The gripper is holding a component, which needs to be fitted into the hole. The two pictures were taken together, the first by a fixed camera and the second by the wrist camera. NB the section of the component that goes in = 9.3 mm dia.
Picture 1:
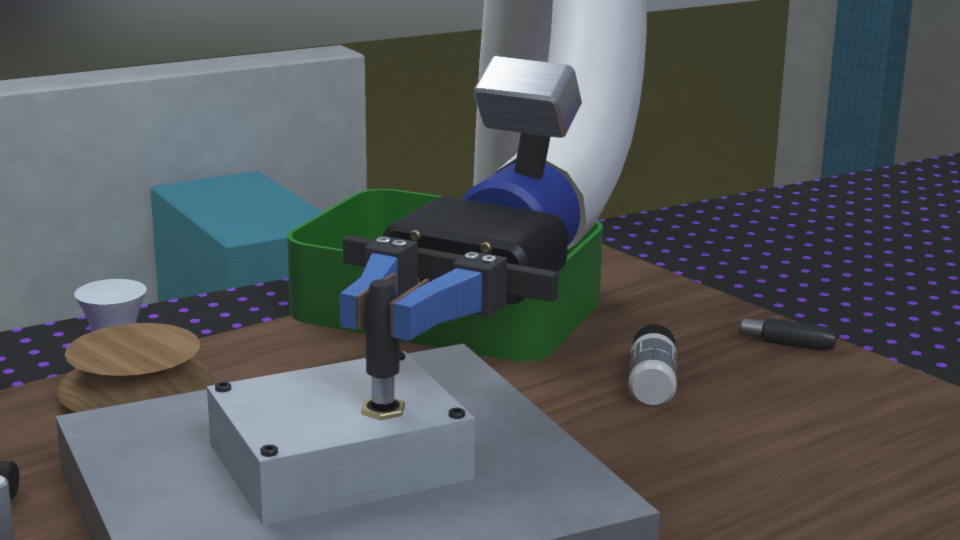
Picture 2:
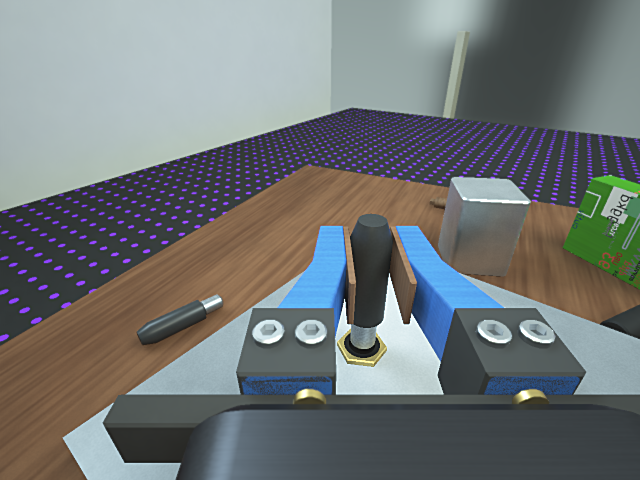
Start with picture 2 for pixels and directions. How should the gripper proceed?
It's lined up and straight, so guide it straight in.
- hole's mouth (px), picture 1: (383, 405)
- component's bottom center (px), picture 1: (383, 402)
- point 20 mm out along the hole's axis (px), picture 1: (382, 359)
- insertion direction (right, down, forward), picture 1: [-0.01, 0.94, 0.35]
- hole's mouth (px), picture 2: (361, 343)
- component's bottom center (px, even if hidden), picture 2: (362, 342)
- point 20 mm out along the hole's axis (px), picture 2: (365, 303)
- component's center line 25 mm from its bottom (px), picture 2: (366, 290)
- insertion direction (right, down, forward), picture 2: [0.00, 0.86, 0.51]
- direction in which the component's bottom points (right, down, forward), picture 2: [0.00, 0.86, 0.51]
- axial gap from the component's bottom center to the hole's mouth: 0.11 cm
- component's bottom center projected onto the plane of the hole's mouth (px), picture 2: (362, 344)
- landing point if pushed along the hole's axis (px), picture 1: (383, 404)
